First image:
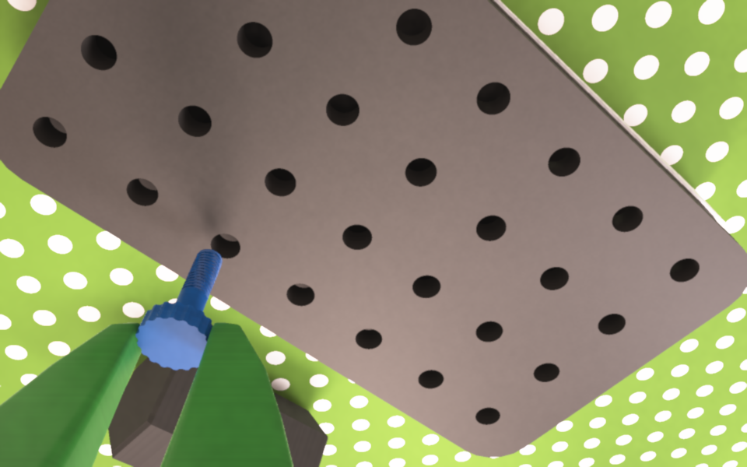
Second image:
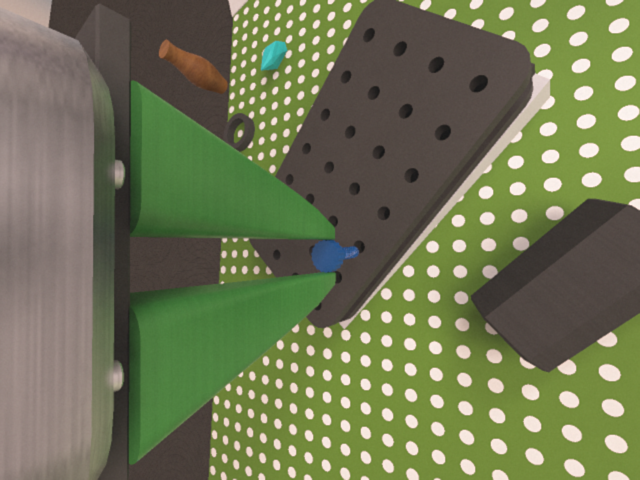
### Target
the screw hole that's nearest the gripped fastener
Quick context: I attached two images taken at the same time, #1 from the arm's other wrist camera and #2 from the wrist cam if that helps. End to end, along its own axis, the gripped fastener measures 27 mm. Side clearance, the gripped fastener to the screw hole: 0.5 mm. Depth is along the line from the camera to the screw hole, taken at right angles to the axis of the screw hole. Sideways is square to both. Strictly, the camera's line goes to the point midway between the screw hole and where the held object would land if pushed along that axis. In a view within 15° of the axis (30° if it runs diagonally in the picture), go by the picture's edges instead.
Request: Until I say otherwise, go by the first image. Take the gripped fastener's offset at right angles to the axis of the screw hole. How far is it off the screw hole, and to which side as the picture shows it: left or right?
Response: 2.3 mm to the left
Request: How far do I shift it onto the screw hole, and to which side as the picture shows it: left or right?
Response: 2.3 mm to the right
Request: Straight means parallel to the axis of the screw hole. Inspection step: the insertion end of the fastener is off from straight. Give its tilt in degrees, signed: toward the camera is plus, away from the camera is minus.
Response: 5°
